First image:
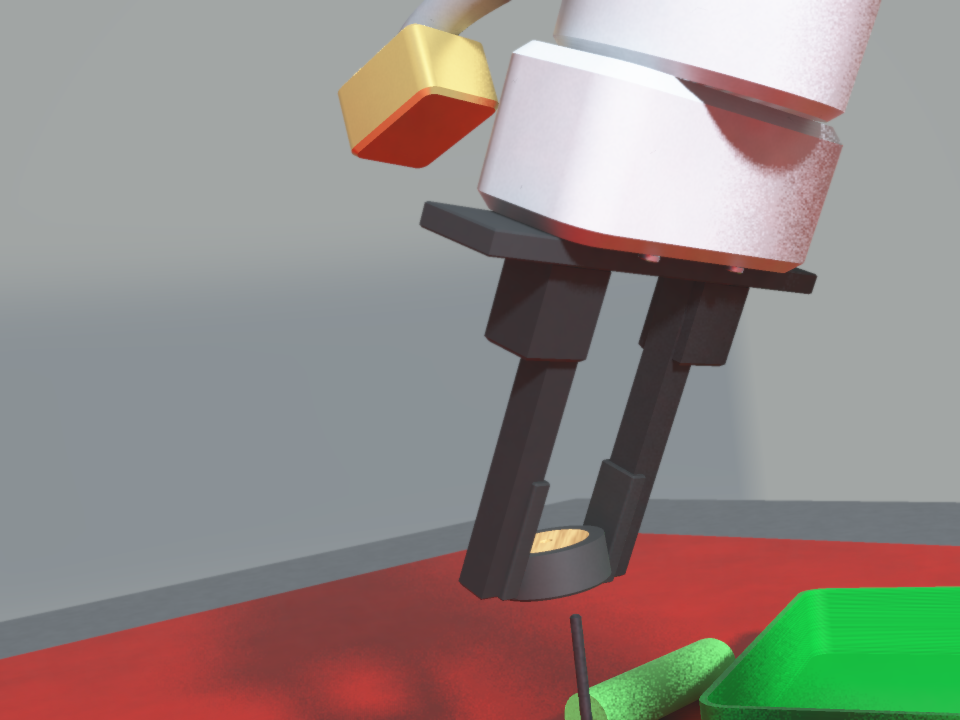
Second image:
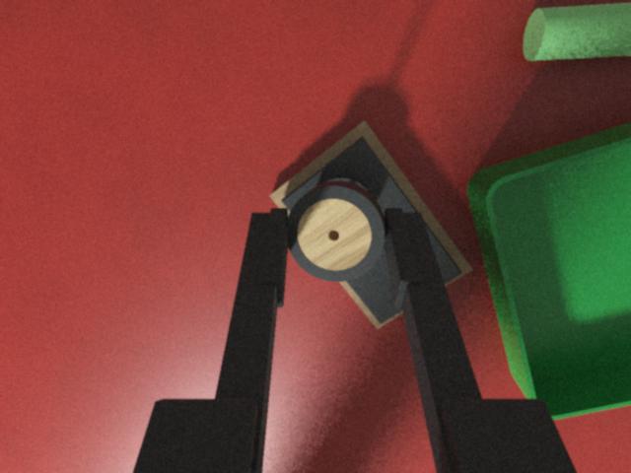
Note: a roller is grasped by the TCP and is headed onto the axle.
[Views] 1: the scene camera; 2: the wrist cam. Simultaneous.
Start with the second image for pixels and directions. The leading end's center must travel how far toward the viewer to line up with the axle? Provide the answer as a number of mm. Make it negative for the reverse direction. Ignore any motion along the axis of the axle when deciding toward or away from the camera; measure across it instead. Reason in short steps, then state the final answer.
The second image: leading end at (338, 226), axle at (338, 238)
The first image: leading end at (553, 583), axle at (575, 614)
Let g be the gap along the axis, d the offset away from the second image's camera, and s the offset to the right in the second image
s ≈ -0.3 mm
In the second image it looks -4.3 mm out along the axis: 0.29 g + 0.96 d = -4.3
In the first image it looks 8.5 mm out along the axis: 0.98 g - 0.15 d + 0.14 s = 8.5
Solving: g = 7.7 mm, d = -6.8 mm
Answer: -6.8

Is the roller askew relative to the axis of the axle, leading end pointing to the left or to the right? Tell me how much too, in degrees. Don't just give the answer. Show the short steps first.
Leading end at (338, 226)
10 mm back along its center line: (334, 234)
If it were straight, that would be at (337, 234)
The difference has a component of 3.2 px to the left
At about 3.13 px/mm, that's 3.2 / 3.13 = 1.0 mm
Its back end leans asin(1.0 / 10) = 6° that way, so its leading end points to the right
Answer: 6 deg right
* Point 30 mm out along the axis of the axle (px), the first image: (562, 501)
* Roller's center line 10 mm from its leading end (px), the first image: (547, 547)
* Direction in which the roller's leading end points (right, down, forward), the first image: [0.18, 0.98, 0.05]
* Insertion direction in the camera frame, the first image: [0.11, 0.99, -0.02]
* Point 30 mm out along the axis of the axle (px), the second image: (335, 268)
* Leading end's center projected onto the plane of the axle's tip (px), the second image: (339, 220)
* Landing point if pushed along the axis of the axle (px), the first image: (556, 612)

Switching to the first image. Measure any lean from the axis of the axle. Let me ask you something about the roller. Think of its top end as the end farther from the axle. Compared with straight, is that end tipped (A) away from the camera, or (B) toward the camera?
B

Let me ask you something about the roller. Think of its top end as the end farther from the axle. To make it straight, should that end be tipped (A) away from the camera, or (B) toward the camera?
A
